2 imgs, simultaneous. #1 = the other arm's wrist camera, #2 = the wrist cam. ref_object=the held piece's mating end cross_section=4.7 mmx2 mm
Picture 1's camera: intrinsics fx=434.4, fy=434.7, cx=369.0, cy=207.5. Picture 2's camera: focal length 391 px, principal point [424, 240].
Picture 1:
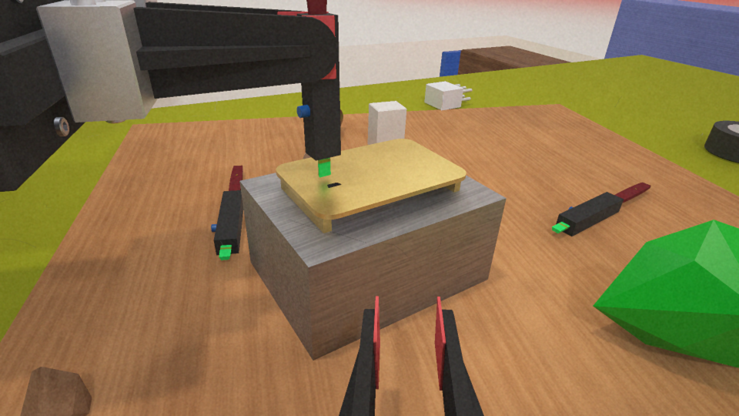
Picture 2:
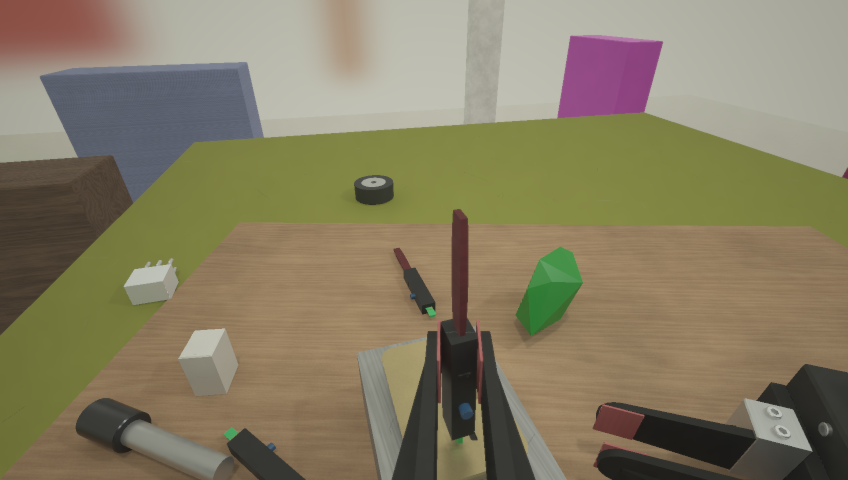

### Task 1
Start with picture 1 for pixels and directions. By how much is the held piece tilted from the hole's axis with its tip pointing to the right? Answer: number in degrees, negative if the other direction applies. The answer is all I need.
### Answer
1.0
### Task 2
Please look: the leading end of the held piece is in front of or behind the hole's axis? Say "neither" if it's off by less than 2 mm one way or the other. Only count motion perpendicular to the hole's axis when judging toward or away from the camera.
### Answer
Behind
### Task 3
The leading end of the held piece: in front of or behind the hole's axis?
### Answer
Behind
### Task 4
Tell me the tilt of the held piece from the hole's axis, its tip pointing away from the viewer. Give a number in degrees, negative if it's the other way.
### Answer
-1.4
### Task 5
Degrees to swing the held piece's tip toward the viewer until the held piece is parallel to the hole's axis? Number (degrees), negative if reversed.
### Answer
-1.4
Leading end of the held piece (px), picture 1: [324, 175]
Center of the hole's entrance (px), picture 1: [333, 184]
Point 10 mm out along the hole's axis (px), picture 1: [333, 159]
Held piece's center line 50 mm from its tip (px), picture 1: [317, 26]
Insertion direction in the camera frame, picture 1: [-0.03, 0.86, 0.52]
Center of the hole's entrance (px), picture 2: [472, 434]
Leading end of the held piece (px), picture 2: [458, 438]
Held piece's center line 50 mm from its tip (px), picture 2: [459, 338]
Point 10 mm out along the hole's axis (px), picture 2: [473, 417]
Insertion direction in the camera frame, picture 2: [0.01, 0.86, 0.51]
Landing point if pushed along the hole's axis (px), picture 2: [457, 440]
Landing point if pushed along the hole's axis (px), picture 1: [324, 178]
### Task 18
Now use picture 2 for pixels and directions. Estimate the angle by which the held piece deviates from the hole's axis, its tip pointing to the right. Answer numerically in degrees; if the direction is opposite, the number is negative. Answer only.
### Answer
1.5
